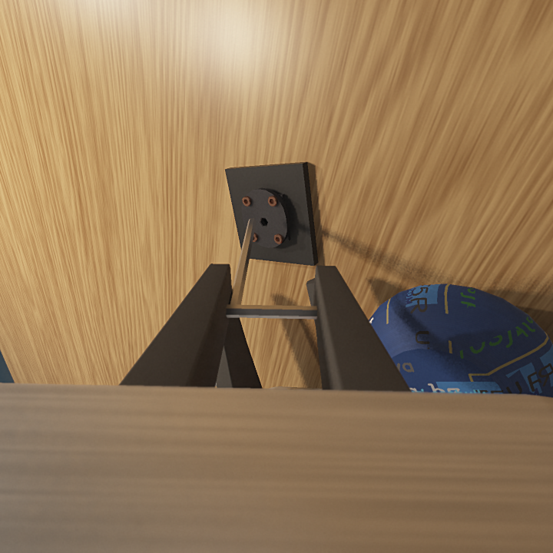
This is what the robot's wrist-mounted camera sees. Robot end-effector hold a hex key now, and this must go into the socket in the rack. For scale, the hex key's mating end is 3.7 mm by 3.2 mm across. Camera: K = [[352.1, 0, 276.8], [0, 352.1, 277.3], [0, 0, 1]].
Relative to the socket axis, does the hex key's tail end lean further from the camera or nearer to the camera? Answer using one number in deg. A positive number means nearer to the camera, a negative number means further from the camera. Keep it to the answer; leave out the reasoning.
27
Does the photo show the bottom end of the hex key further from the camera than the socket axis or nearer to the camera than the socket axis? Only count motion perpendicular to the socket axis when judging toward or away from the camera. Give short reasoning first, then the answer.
Tip at [252, 221], socket at [263, 222]
Gap along the axis ≈ 11.6 mm
Pushed straight in, it lands at [266, 213]
Its miss has a component of 6.5 px nearer to the camera
Scale that way ≈ 1.59 px/mm
Offset = 6.5 / 1.59 = 4.1 mm
Final answer: Nearer
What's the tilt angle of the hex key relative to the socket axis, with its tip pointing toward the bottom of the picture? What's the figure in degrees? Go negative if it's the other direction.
-18
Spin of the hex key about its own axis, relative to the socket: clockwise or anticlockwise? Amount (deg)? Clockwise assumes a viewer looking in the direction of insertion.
Hard to tell from this view: somewhere between 47° clockwise and 6° clockwise. A closer look or another angle would help.
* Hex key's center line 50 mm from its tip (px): [240, 278]
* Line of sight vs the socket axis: 41°
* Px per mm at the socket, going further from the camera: 1.6
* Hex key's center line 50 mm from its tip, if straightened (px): [166, 264]
